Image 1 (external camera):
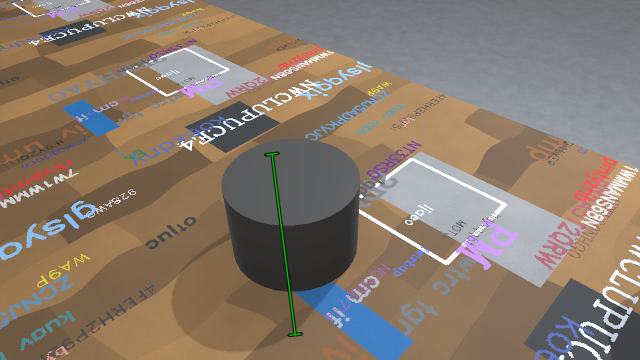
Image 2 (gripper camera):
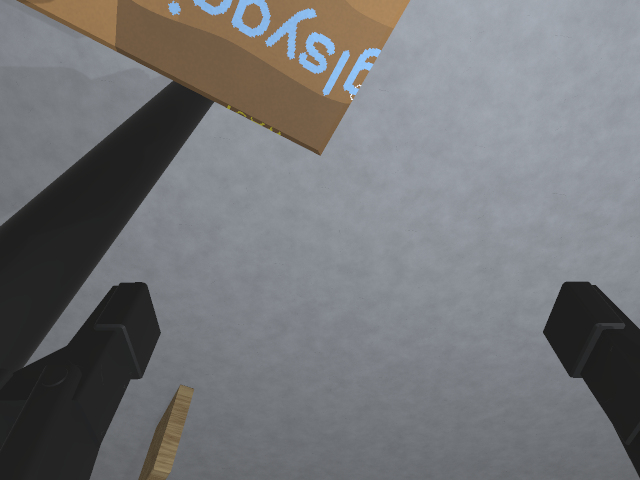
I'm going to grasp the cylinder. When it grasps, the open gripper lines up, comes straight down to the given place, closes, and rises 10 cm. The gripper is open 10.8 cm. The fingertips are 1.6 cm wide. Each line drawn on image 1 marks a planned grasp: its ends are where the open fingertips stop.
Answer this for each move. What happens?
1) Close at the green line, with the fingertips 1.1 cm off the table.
It's held firmly, and lifts cleanly.
